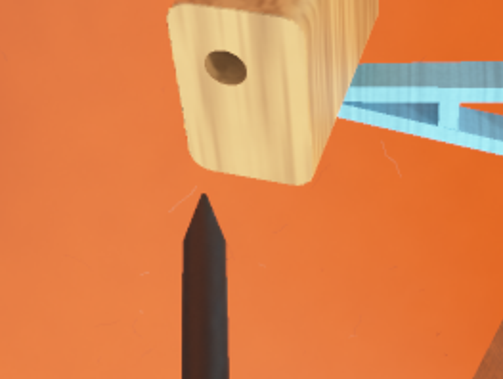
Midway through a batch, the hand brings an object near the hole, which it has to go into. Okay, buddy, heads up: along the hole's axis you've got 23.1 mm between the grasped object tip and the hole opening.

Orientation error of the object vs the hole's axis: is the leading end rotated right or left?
Left

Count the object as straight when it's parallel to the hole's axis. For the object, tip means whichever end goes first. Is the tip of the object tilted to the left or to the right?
The tip is tilted to the left.

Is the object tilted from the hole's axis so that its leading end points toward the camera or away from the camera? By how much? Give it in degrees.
Away, 8 degrees

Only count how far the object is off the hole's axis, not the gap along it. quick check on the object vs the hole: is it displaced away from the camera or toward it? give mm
toward the camera, 2 mm

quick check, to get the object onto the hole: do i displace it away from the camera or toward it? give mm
away from the camera, 2 mm
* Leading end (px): (203, 195)
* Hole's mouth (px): (225, 68)
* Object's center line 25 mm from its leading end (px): (205, 360)
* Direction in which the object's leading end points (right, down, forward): [0.00, -0.77, 0.63]
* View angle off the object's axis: 48 degrees
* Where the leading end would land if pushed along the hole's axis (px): (260, 74)
